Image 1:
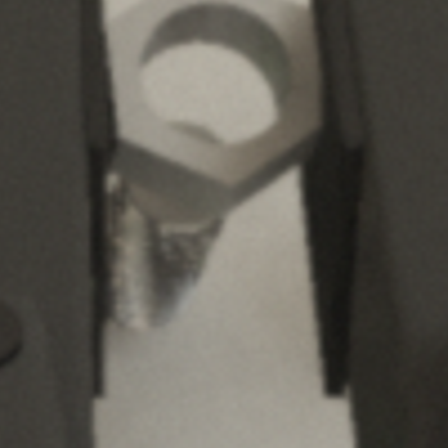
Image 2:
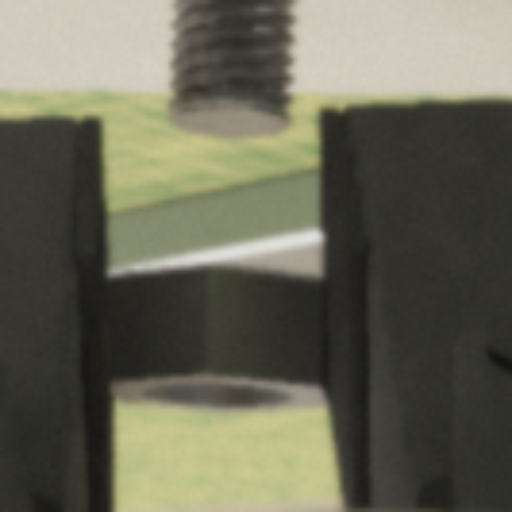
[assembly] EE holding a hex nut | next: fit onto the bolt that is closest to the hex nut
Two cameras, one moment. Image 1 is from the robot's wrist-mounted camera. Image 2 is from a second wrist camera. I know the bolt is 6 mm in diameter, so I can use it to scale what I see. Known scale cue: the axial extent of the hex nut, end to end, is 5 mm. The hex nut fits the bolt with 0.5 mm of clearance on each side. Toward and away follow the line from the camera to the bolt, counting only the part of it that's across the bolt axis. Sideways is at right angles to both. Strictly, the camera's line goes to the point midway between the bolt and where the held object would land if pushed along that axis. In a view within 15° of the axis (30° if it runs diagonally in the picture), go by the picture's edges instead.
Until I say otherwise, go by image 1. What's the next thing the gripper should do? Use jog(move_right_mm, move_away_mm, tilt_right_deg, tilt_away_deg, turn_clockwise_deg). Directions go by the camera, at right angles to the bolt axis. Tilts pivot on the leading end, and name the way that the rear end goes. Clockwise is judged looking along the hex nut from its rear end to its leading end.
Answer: jog(0.1, -0.4, 0, 0, 0)
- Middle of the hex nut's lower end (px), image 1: (201, 112)
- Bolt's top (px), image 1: (180, 174)
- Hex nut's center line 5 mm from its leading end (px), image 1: (216, 72)
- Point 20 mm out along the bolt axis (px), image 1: (238, 18)
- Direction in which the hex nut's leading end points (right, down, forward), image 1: [-0.08, 0.36, 0.93]
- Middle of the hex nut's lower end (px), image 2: (221, 284)
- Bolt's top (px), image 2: (230, 124)
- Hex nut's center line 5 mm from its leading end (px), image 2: (218, 393)
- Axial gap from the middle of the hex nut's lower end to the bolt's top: 7.4 mm
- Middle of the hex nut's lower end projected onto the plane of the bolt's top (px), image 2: (228, 126)
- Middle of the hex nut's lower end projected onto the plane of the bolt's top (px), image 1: (181, 165)
